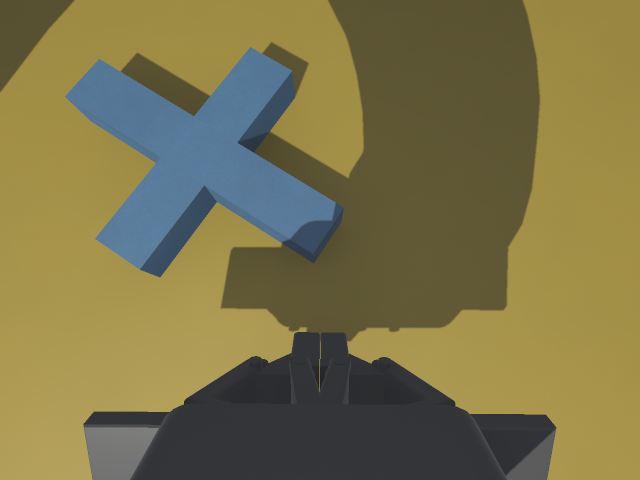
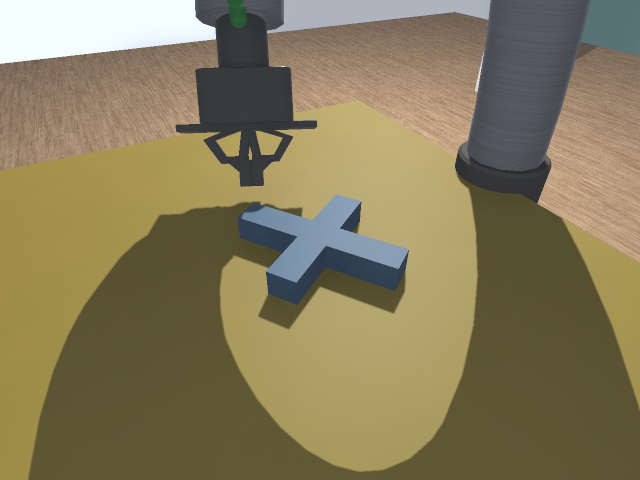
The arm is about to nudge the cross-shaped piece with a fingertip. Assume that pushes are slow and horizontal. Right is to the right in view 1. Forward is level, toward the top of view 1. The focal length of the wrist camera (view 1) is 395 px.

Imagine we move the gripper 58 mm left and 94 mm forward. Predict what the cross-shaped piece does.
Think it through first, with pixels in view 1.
The push goes from [320, 350] to [192, 135].
In view 1, it goes mostly up.
The center of mass is at [205, 160]. Projected to the push's height, it's at [203, 156].
The push's line passes through the center of mass.
Pushing up, through the center of mass, slides it with almost no turn.
Answer: It slides along with almost no turn.

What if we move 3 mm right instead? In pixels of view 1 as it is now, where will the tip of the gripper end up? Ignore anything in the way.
[327, 350]
